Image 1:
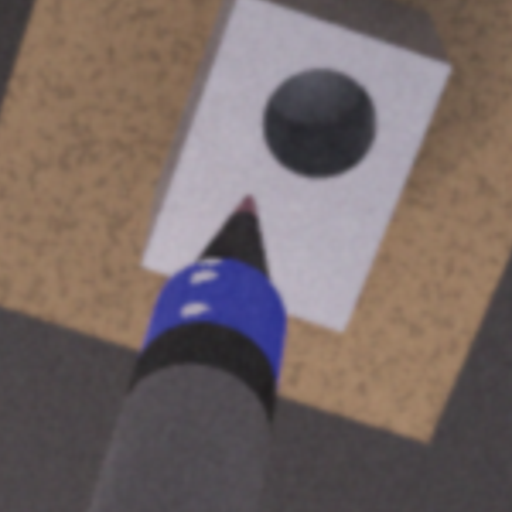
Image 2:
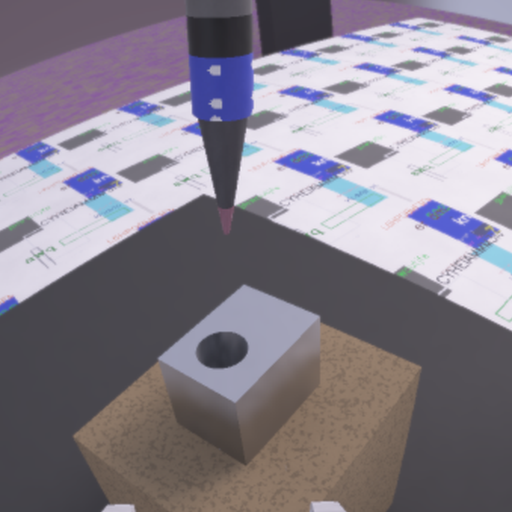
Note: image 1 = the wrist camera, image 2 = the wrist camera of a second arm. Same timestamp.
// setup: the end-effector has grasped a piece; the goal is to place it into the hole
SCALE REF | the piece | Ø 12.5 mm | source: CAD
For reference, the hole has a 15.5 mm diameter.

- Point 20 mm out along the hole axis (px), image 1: [325, 172]
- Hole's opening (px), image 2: [221, 349]
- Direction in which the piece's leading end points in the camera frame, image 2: [0.04, 0.74, 0.68]
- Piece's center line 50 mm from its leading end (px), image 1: [193, 434]
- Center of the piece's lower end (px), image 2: [226, 233]
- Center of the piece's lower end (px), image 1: [249, 199]

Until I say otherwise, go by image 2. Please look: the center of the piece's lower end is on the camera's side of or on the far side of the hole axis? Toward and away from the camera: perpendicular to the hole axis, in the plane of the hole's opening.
Camera's side
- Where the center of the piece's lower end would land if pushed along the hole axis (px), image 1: [250, 88]
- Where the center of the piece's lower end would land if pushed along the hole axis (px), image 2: [246, 366]
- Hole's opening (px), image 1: [319, 124]

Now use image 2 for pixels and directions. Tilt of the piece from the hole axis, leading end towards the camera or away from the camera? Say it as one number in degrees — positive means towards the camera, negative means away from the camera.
0.5

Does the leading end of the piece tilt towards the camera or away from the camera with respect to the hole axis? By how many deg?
Towards, 0.5°
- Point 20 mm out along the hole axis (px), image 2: [212, 296]

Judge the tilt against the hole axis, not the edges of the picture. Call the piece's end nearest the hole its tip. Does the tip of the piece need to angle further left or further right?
Further right
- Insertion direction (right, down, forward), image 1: [-0.01, -0.34, 0.94]
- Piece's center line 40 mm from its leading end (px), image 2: [220, 59]

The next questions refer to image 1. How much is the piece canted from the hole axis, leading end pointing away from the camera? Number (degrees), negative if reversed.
-2.7

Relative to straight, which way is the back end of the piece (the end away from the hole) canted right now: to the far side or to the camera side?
Far side
